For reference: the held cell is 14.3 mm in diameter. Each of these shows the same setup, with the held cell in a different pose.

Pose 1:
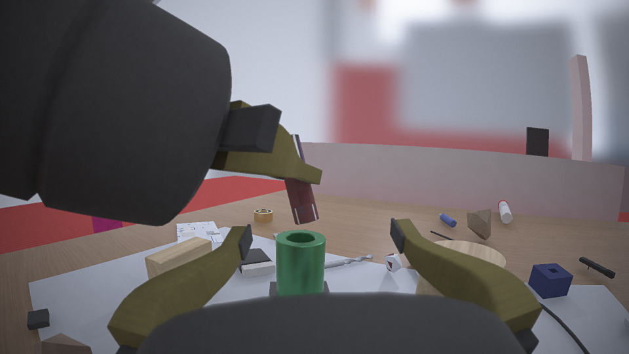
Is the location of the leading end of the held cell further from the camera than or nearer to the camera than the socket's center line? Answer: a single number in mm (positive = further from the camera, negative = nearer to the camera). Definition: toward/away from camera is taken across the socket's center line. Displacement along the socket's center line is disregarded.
5

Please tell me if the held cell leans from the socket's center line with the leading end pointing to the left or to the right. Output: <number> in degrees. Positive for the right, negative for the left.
15

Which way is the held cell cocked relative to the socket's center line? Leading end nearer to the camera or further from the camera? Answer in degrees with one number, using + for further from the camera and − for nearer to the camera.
-8

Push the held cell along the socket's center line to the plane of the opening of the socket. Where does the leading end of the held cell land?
(307, 234)

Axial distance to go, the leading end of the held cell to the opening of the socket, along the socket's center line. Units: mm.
8 mm

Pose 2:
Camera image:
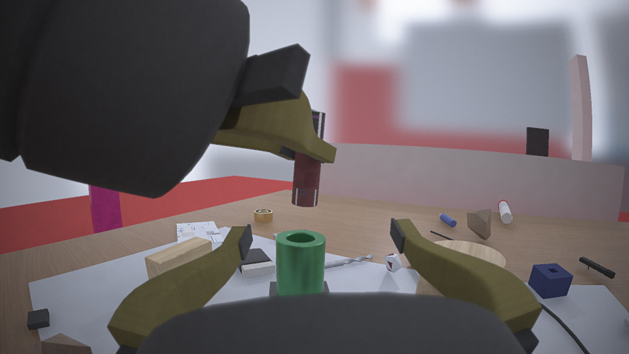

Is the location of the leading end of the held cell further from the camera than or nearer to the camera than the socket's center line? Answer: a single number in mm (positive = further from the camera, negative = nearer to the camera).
0

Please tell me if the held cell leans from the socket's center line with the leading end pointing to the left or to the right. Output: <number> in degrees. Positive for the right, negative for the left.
-3

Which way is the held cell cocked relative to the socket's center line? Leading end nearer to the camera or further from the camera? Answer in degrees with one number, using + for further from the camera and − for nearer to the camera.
3

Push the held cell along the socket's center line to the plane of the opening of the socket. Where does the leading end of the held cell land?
(303, 237)

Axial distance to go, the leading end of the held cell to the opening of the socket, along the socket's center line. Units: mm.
20 mm

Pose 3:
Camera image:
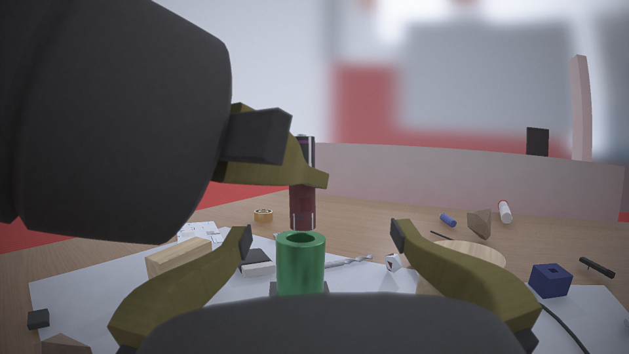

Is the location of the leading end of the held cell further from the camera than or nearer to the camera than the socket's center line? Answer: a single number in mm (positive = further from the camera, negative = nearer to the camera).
-2

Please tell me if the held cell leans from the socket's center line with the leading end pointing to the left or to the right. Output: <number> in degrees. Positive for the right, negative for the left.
2

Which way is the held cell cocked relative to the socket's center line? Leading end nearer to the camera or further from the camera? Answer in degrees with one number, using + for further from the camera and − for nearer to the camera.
-1

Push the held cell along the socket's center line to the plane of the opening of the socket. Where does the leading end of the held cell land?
(302, 238)

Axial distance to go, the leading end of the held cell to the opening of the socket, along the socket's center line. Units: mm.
6 mm

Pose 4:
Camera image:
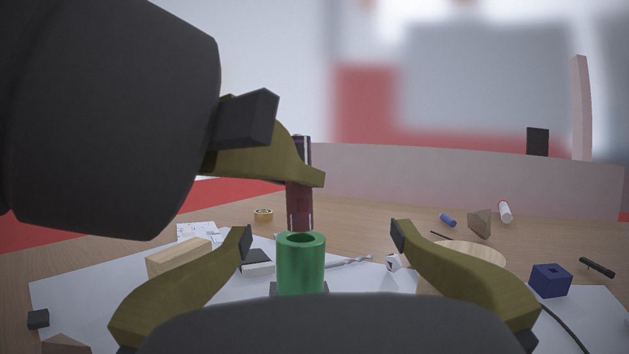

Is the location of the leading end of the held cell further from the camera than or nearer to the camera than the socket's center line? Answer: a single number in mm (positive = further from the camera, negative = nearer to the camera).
-4

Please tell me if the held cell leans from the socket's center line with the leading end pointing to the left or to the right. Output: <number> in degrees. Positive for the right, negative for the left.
3

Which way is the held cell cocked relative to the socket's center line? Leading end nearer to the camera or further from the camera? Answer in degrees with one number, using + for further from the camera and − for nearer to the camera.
-2

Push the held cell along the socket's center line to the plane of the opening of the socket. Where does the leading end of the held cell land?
(300, 239)

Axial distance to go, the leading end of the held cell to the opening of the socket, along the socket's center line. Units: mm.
6 mm

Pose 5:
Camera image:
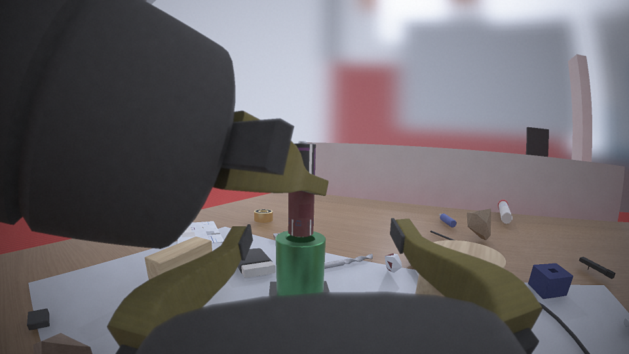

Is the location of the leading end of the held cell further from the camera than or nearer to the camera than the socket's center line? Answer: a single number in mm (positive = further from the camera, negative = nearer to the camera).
0

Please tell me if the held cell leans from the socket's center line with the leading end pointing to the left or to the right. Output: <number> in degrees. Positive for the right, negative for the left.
0

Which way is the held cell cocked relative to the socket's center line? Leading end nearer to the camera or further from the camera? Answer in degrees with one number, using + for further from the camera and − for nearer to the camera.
0

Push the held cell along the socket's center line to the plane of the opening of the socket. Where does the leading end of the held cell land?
(300, 237)

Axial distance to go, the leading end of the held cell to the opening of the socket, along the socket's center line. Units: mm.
2 mm

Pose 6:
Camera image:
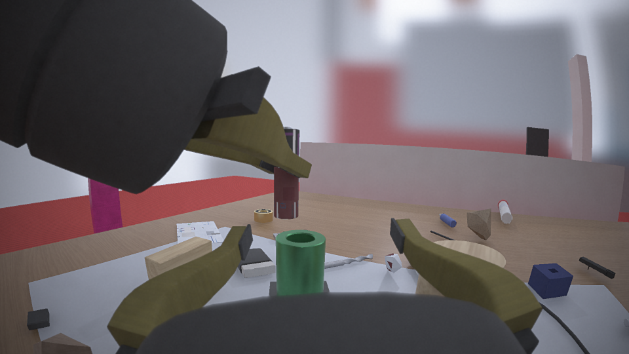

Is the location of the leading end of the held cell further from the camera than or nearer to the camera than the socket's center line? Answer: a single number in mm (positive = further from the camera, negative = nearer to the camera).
7

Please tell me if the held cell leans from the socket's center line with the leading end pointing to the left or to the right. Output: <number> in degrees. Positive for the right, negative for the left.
0

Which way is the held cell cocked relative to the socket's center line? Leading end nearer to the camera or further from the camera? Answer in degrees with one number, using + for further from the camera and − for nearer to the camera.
0

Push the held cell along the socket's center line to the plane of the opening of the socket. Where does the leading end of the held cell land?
(286, 233)

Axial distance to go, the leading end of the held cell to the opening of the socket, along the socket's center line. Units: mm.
10 mm

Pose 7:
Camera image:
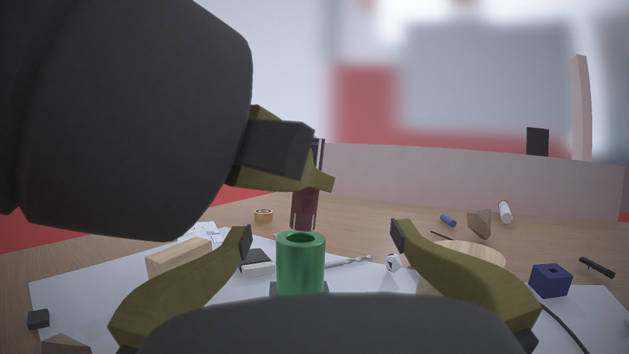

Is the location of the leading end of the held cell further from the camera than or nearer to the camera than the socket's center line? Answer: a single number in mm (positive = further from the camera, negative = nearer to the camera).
-1

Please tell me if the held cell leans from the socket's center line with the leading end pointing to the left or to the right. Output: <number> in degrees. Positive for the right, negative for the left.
-5

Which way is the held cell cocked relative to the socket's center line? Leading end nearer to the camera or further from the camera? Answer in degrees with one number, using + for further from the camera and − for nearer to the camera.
3

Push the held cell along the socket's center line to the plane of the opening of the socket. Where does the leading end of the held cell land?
(301, 237)

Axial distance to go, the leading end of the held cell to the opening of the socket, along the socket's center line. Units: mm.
6 mm

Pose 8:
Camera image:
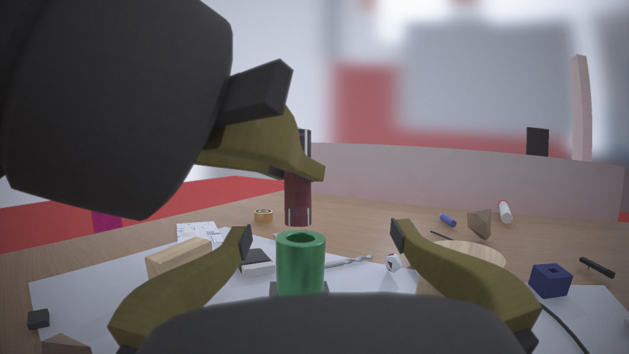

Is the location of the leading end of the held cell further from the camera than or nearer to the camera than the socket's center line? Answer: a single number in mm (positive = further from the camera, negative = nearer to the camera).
-6

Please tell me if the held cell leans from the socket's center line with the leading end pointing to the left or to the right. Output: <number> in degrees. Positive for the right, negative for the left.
2

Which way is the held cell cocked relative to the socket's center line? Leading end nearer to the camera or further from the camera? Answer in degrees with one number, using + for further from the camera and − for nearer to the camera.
-4

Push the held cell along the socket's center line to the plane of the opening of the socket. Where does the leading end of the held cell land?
(297, 241)

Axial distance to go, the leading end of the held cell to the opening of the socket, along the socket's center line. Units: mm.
9 mm
